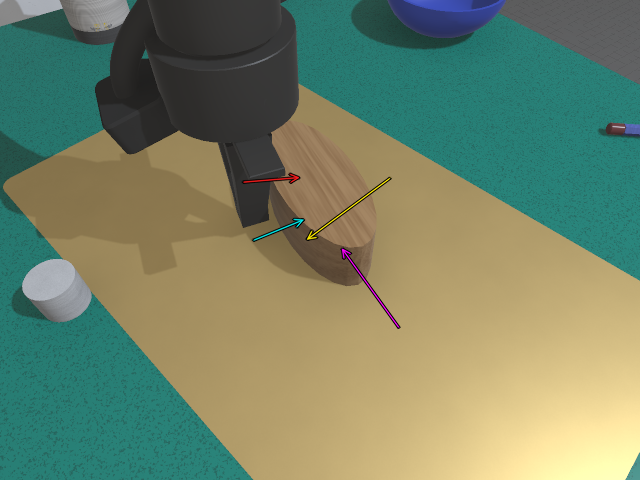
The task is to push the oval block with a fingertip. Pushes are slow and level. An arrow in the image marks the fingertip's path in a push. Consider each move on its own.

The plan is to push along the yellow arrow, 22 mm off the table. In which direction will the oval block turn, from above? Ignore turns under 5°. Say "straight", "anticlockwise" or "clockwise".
clockwise

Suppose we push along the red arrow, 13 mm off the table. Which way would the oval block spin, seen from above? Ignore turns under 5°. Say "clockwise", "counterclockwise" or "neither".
clockwise
